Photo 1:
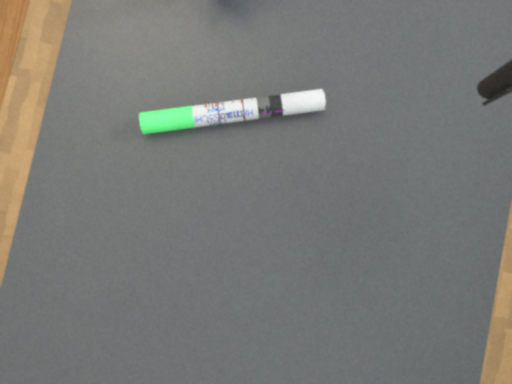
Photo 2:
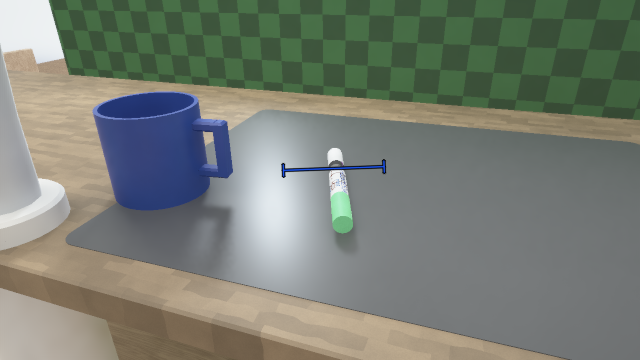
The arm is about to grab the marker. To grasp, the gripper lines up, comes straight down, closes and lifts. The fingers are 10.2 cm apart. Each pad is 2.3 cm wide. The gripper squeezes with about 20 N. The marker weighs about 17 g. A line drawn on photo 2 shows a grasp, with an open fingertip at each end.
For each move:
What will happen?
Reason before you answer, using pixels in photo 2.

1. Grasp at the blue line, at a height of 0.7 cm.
Open fingertips: [283, 170] and [384, 166]
Way in: clear.
The fingers overlap it by 0.9 cm from their tips.
Width at the pads: 1.5 cm
Once gripped, the pads press on it head-on.
Weight: about 17 g
Center of mass: [338, 184], 3.7 cm horizontally from the middle of where it's gripped
The pads can hold that.
Answer: It's held firmly, and lifts cleanly.
